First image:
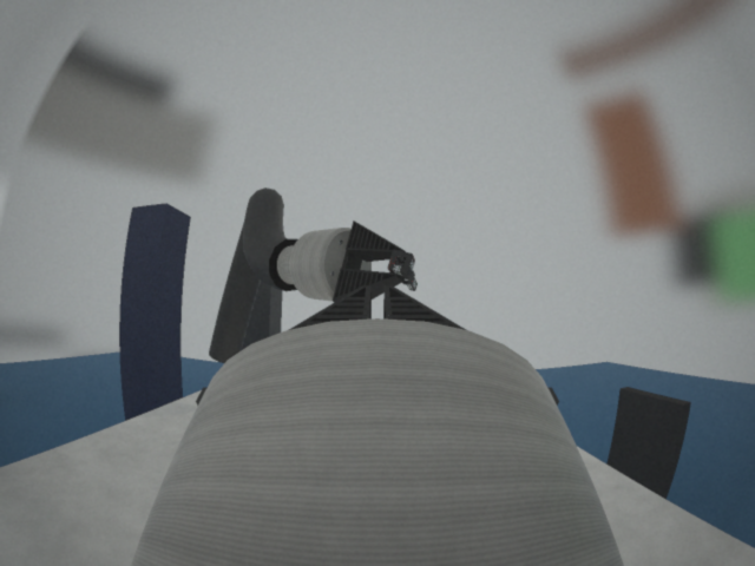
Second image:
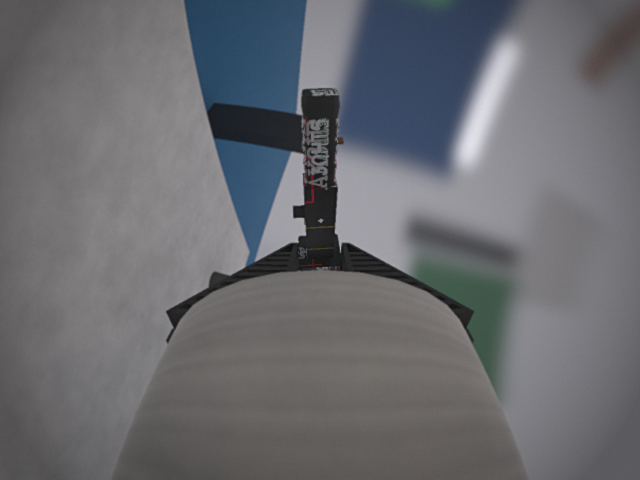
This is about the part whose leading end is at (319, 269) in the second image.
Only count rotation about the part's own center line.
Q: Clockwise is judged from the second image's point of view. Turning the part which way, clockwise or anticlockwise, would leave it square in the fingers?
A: Clockwise
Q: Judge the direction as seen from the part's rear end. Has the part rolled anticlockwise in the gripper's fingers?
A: Yes
